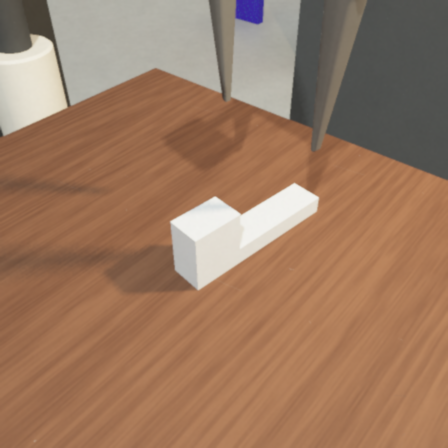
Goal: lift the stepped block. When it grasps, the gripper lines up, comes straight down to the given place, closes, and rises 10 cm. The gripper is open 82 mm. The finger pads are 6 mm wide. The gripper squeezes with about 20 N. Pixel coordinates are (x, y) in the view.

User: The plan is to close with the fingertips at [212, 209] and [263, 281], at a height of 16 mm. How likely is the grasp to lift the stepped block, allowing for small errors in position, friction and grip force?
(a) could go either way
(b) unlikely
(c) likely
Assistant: b
